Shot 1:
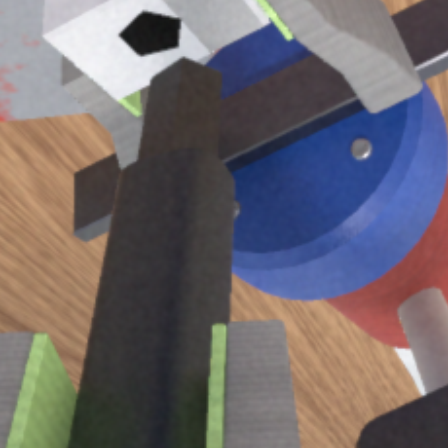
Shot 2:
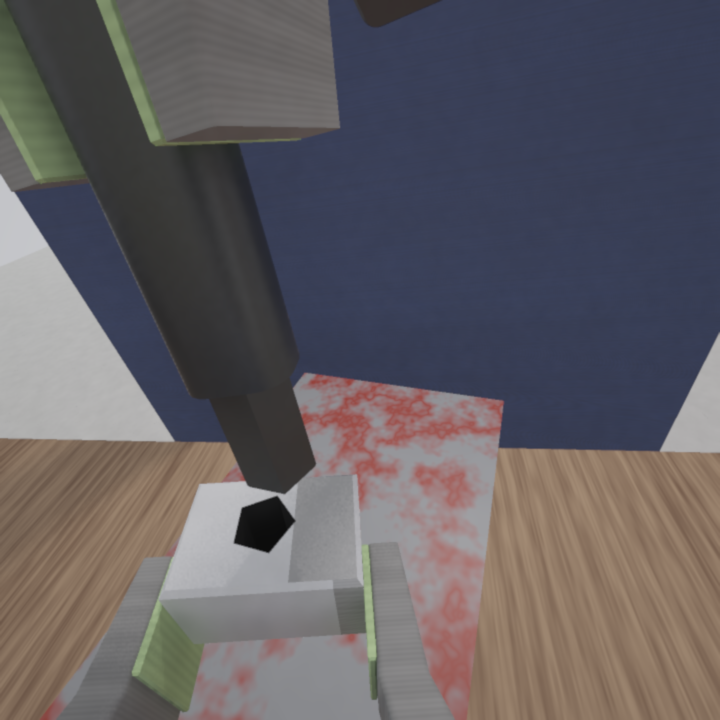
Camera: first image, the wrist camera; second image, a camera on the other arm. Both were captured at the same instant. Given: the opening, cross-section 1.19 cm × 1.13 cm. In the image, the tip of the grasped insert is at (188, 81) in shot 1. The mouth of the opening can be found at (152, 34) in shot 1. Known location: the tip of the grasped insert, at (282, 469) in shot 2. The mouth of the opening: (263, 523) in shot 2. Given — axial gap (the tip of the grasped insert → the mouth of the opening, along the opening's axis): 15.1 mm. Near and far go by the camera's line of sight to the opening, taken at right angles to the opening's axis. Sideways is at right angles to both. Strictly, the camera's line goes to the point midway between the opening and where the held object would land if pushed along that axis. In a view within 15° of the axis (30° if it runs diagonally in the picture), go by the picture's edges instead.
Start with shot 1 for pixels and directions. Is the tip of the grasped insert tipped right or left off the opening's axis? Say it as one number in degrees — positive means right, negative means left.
10.3
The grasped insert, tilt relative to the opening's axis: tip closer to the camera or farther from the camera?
farther
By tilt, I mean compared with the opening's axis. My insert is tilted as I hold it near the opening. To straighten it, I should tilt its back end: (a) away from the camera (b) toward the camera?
a
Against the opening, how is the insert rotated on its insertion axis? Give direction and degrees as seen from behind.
Clockwise 5.2°
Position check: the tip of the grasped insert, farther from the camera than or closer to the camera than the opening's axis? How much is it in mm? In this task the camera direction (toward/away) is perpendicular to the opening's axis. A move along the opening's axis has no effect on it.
closer, 3 mm
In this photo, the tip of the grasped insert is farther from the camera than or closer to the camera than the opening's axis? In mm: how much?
closer, 3 mm
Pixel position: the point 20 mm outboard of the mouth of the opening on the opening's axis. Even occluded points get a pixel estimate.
(160, 122)
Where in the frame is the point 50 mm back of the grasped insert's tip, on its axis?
(150, 424)
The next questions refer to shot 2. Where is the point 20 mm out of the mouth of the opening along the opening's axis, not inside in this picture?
(240, 453)
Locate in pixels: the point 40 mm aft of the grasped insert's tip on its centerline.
(191, 225)
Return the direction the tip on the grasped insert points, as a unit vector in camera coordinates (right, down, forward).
[0.19, 0.87, 0.45]
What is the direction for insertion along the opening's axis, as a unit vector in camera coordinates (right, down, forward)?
[0.05, 0.82, 0.57]
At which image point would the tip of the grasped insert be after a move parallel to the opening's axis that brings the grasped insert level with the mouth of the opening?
(294, 519)
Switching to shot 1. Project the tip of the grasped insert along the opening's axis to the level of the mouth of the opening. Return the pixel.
(179, 18)
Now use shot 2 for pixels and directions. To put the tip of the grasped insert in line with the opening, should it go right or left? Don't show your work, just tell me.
left
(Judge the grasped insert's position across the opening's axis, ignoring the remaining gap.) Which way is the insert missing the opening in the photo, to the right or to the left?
It's missing it to the right.
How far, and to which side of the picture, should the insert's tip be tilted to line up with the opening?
4.3° to the left
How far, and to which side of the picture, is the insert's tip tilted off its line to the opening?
4.3° to the right
